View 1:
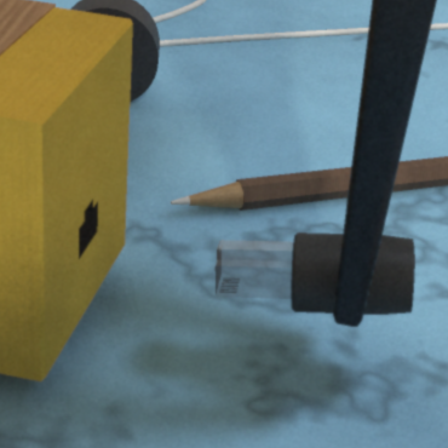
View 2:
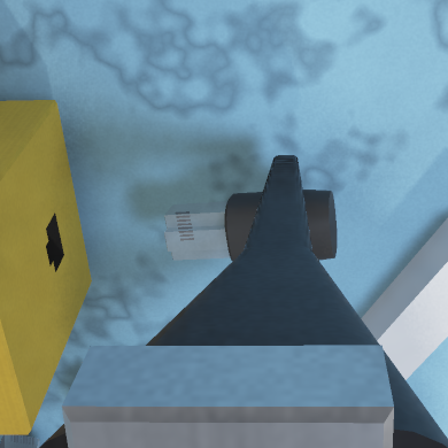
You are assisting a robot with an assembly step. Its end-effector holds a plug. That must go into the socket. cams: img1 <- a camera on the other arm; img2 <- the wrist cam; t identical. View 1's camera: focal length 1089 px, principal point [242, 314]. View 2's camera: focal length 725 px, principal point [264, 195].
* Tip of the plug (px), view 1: [218, 270]
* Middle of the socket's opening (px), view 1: [88, 230]
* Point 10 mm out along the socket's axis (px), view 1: [136, 239]
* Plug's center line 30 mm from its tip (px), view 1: [368, 274]
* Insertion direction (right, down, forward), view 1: [-0.98, -0.19, 0.12]
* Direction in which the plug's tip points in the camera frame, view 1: [-1.00, -0.03, 0.08]
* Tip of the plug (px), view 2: [172, 232]
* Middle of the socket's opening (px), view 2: [55, 242]
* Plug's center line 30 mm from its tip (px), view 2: [296, 226]
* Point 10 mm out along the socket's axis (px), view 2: [97, 242]
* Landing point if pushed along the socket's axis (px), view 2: [59, 233]
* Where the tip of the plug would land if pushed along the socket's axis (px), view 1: [88, 245]

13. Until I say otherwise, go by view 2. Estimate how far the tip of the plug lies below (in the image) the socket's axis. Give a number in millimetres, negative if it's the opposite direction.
-2.1

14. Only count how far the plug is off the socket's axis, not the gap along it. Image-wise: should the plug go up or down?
Down

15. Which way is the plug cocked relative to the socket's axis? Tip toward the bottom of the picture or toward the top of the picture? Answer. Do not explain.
Down

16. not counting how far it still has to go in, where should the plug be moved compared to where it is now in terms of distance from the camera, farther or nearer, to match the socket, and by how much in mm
nearer, 3.0 mm

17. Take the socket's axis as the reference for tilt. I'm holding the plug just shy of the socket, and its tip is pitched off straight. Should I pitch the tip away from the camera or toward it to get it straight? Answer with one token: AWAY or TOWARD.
TOWARD

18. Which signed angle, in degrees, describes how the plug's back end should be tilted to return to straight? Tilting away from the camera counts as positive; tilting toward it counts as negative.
+9°

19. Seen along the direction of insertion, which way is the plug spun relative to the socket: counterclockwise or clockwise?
It's spun clockwise.

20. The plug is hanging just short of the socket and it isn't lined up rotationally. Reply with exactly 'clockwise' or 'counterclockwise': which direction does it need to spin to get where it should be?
counterclockwise
